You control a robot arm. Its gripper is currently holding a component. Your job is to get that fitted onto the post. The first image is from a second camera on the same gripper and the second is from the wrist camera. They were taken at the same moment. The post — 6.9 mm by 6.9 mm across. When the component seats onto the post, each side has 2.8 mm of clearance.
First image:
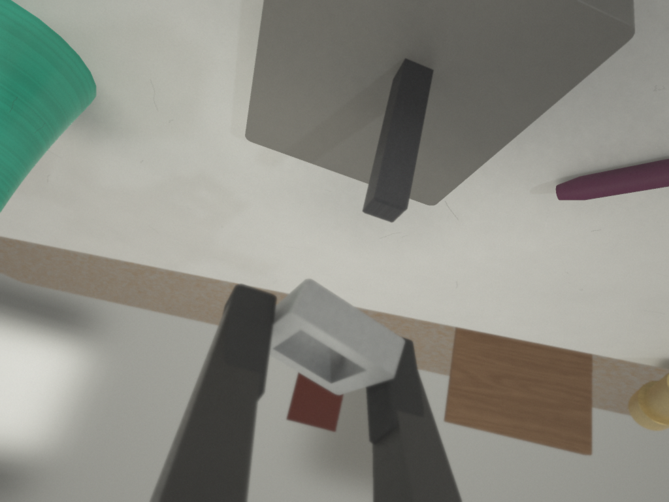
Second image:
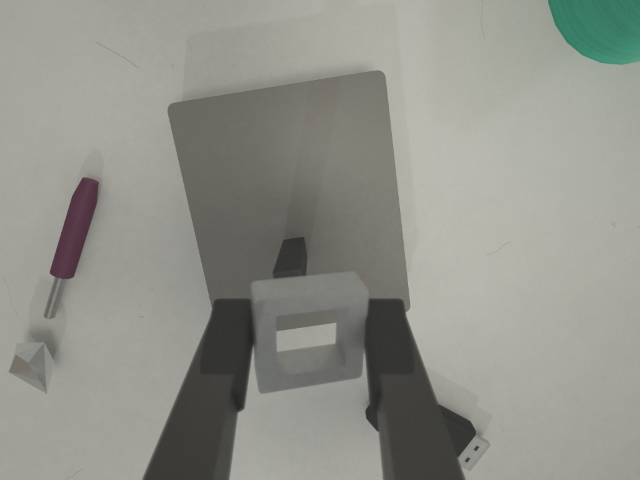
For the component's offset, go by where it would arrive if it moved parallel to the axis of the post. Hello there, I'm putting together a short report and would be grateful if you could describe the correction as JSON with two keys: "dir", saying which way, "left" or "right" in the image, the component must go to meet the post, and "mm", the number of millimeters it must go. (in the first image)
{"dir": "right", "mm": 4.8}

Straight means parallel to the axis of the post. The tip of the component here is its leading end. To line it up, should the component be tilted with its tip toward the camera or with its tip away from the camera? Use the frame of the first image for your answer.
Tilt it 15° with its tip toward the camera.

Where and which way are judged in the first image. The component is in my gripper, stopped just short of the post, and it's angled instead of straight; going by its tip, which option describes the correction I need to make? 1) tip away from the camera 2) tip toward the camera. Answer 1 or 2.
2

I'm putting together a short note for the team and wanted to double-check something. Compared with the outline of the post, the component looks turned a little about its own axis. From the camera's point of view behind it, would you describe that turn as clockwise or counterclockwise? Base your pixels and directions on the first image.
Clockwise

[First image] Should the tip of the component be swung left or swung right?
It should be swung left.

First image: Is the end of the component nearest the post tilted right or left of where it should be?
right
